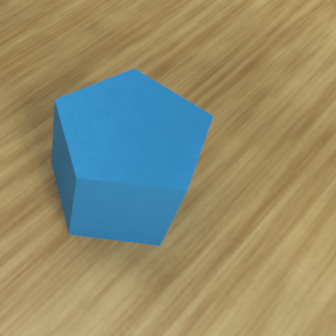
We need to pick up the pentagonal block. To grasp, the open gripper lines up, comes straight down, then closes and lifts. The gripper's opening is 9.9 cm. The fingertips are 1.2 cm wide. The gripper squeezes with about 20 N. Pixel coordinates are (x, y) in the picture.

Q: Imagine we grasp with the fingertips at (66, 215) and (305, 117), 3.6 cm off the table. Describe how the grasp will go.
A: A finger catches its edge, and pushes it aside.
